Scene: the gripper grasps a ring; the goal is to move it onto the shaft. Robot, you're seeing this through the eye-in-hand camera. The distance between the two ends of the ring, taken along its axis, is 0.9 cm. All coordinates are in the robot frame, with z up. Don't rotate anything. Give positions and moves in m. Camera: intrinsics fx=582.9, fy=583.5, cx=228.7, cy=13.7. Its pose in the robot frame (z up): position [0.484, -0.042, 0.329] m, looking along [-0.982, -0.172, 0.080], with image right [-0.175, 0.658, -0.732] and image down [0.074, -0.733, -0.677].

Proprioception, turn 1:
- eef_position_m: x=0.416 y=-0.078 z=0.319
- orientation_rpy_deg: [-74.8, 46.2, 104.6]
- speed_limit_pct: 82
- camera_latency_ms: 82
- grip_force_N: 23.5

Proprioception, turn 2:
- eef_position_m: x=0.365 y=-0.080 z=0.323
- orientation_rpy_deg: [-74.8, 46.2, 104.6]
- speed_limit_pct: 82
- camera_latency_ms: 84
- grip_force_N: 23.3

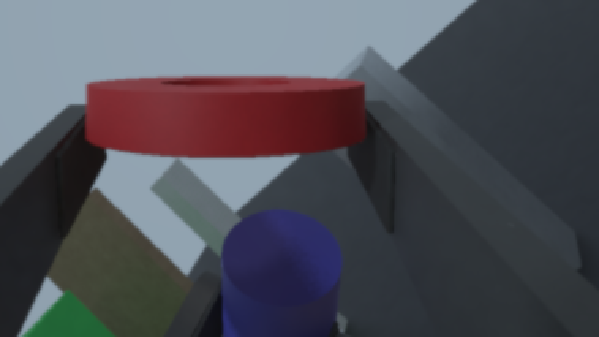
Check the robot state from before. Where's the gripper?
x=0.365 y=-0.080 z=0.323
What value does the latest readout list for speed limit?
82%
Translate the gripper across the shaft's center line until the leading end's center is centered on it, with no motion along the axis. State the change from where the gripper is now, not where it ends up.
x=0.004 y=0.006 z=-0.010
